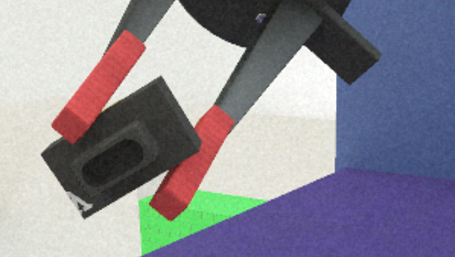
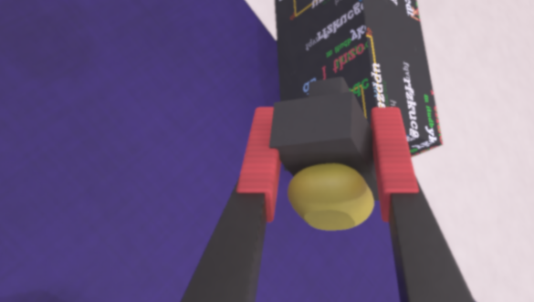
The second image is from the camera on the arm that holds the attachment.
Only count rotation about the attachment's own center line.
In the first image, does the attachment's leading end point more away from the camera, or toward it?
Toward
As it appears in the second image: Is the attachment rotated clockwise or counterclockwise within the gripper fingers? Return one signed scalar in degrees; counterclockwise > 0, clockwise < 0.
18
